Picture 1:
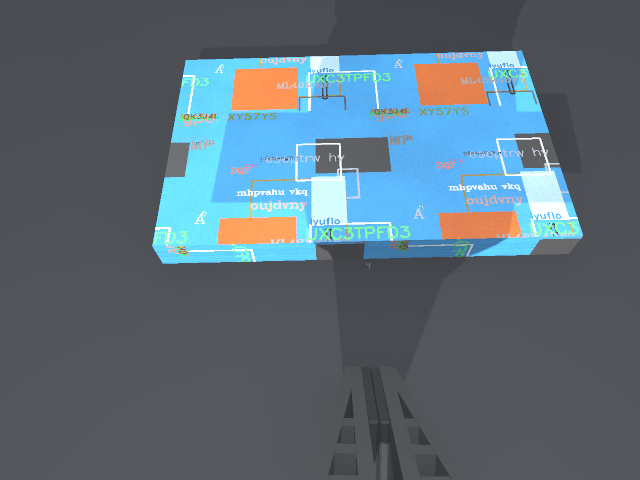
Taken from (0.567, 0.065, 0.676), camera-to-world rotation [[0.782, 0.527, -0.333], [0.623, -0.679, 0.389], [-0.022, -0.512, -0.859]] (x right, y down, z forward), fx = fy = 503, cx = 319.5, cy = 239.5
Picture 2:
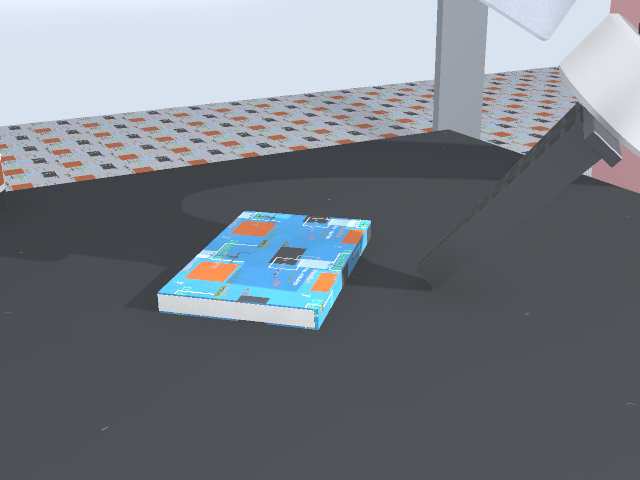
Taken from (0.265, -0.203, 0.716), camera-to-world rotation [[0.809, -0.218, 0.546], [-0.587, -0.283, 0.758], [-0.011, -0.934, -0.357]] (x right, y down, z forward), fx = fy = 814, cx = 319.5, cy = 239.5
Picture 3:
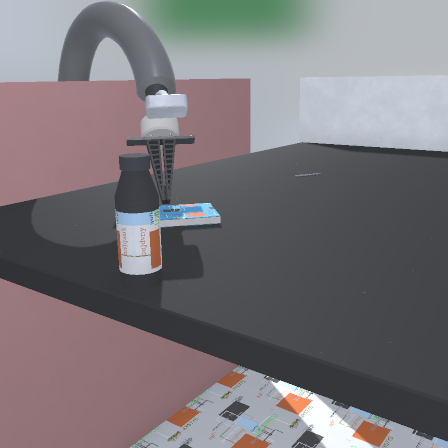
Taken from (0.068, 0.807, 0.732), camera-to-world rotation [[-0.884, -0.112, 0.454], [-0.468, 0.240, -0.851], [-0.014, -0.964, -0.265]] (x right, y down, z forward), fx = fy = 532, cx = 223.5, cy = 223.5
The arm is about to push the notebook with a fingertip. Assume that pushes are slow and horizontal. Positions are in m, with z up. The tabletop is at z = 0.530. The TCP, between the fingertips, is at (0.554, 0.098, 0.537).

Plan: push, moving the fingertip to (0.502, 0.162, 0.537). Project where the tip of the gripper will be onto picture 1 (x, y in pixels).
(356, 157)

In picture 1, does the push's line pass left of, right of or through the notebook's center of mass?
Through it

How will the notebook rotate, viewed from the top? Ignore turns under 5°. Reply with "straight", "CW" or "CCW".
straight

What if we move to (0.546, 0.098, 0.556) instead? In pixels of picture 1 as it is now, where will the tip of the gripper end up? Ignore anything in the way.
(348, 353)

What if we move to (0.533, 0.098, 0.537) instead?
(308, 346)

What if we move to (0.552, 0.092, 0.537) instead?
(349, 406)
